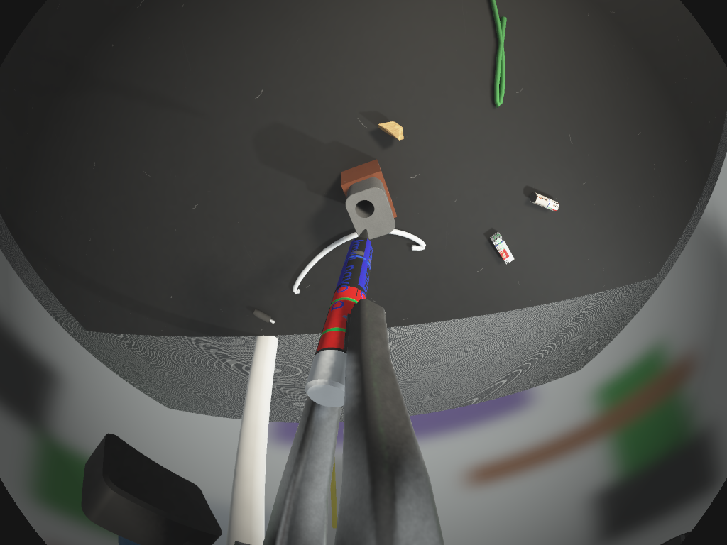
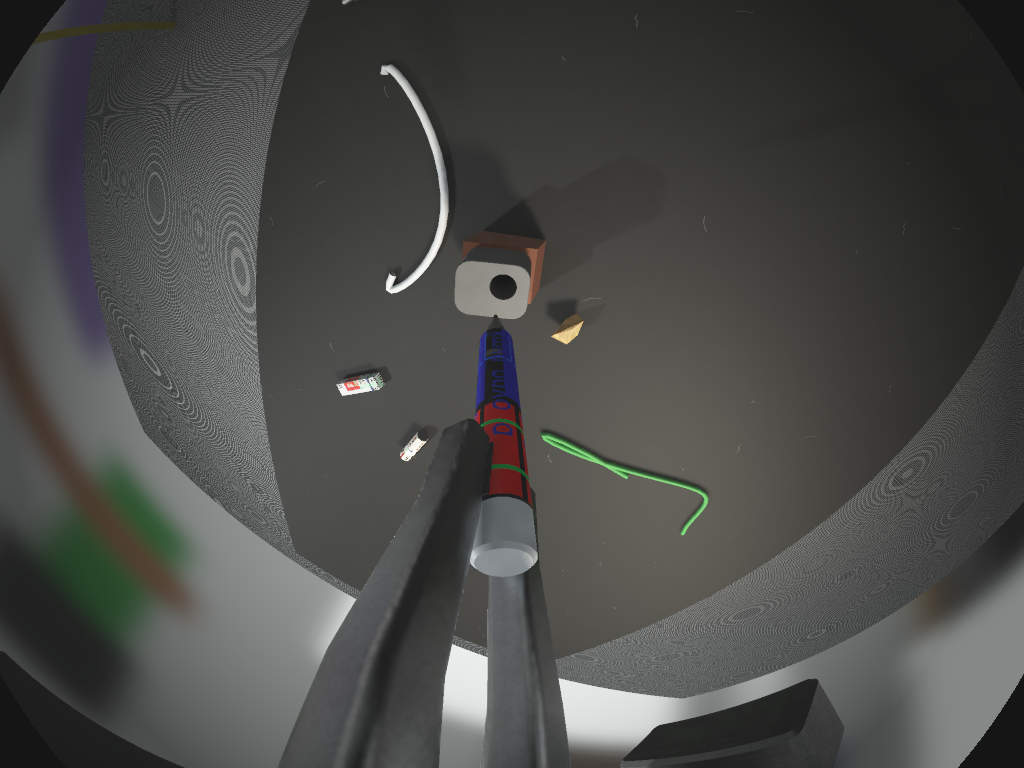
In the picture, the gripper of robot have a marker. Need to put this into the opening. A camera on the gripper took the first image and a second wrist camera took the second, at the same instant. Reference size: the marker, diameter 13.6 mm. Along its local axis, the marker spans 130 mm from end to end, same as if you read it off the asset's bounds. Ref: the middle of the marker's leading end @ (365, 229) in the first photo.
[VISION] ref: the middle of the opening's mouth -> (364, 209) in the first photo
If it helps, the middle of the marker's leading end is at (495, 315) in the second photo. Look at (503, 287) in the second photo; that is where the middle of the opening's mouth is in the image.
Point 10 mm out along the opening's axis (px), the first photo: (364, 213)
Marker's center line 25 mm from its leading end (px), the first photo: (362, 243)
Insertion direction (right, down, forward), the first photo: [0.00, -0.57, 0.82]
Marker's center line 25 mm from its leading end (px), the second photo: (496, 336)
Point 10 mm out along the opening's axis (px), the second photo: (501, 293)
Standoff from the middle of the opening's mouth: 41.1 mm
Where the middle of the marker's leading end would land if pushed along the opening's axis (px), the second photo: (502, 287)
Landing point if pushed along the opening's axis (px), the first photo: (365, 208)

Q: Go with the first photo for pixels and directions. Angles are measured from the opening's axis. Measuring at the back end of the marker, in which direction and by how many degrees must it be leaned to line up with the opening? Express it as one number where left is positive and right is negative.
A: -5°

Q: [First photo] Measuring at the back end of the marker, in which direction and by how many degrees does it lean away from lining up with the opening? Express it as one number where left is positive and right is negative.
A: +5°

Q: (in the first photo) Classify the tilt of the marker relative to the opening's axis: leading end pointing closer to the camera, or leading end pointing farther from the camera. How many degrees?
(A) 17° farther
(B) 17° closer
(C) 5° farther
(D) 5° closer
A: C
